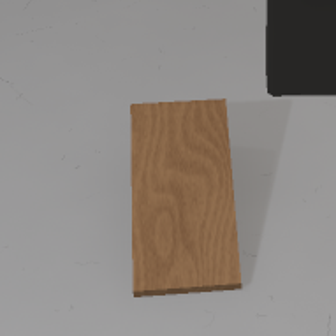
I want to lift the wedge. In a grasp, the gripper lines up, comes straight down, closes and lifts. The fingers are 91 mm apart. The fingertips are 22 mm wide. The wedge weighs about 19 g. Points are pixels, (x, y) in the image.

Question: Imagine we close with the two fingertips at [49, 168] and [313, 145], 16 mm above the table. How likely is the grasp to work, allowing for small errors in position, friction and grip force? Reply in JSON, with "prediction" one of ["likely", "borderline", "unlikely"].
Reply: {"prediction": "borderline"}
